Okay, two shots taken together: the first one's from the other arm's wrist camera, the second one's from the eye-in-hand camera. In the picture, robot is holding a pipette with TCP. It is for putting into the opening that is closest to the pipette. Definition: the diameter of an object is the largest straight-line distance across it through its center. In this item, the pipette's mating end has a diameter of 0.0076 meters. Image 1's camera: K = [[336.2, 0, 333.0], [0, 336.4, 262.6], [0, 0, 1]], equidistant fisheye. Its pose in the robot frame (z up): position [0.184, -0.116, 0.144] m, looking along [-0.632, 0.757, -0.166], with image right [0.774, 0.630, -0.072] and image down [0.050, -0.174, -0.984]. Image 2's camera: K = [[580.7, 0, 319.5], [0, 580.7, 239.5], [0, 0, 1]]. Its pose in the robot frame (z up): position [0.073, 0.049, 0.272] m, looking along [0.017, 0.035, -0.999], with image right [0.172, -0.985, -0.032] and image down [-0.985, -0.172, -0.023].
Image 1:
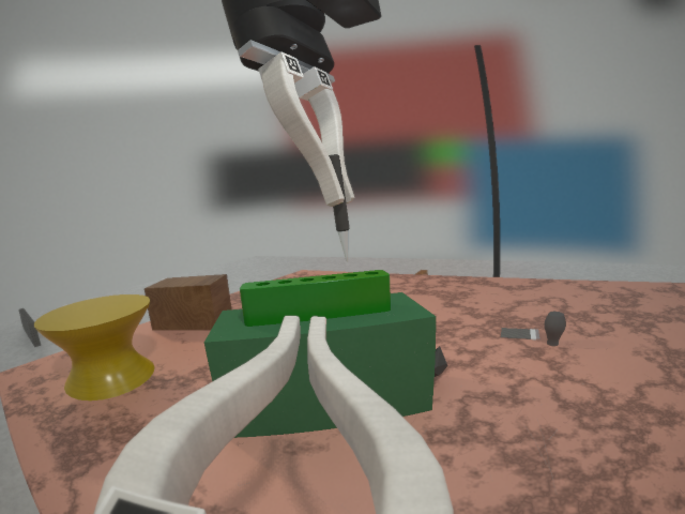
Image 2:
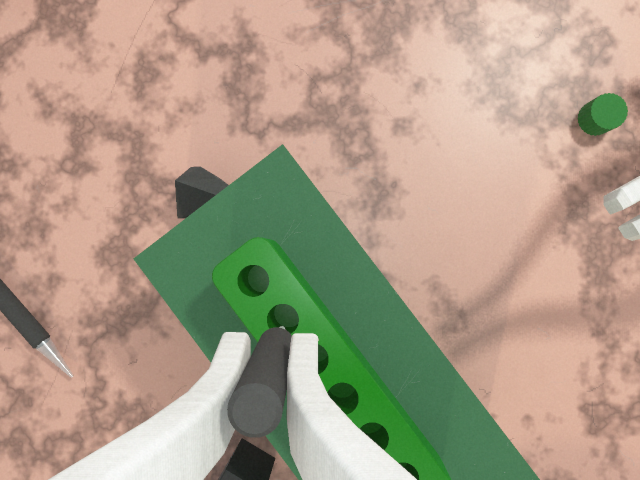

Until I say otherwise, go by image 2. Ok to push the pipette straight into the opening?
No. Tilt the pipette's tail end 3° up in the image, pivoting on its tip. Shift the pipette 1.4 mm up in the image. Then push it straight in.
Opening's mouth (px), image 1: [350, 275]
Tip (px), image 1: [347, 261]
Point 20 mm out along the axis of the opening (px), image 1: [348, 246]
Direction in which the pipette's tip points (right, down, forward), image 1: [0.14, 0.98, 0.17]
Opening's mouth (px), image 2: [282, 319]
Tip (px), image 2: [282, 328]
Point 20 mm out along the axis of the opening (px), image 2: [275, 328]
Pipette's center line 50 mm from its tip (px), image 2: [266, 376]
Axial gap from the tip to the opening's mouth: 9.5 mm
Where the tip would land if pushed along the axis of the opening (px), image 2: [285, 324]
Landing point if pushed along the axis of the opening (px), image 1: [348, 275]
